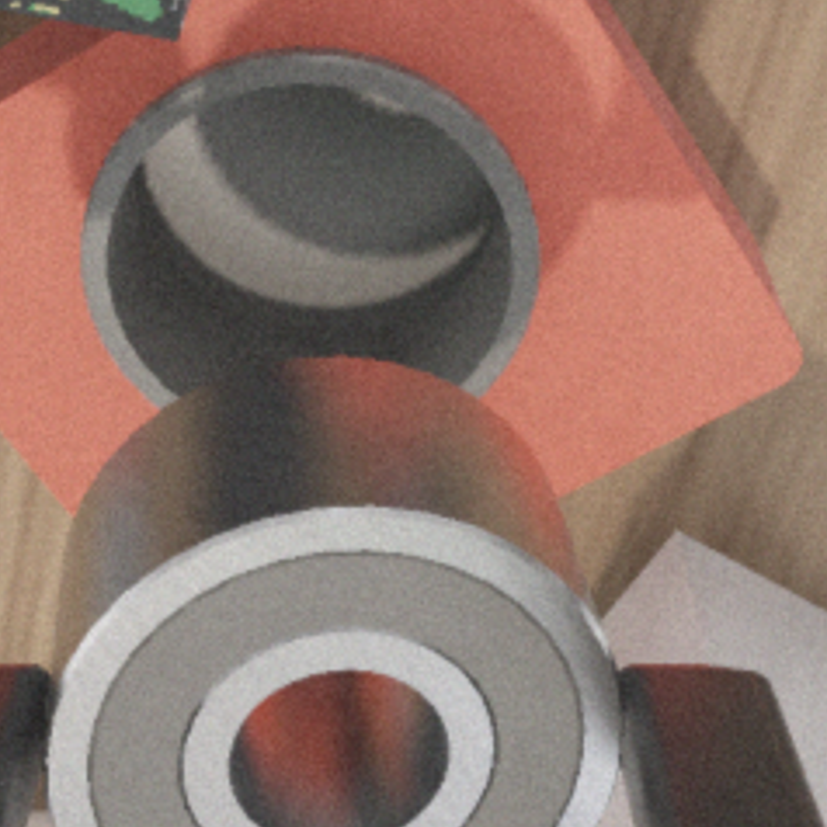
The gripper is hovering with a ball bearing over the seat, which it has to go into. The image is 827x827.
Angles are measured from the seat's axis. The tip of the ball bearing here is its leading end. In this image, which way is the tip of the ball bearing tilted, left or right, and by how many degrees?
Left, 6.6 degrees

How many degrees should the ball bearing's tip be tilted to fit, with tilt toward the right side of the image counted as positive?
6.6°

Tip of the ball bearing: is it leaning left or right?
Left.

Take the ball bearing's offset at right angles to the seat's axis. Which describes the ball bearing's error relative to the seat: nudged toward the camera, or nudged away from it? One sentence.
It's nudged away from the camera.

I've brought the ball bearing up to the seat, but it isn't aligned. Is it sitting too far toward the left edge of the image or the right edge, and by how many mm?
The right edge, 2 mm

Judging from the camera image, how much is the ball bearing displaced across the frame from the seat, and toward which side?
2 mm toward the right

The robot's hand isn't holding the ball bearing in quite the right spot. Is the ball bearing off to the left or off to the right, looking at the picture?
It's off to the right.

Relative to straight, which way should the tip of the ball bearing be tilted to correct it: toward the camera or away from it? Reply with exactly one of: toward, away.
toward

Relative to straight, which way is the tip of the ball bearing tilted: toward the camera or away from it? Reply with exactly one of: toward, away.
away

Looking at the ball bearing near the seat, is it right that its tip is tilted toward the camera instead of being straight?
No
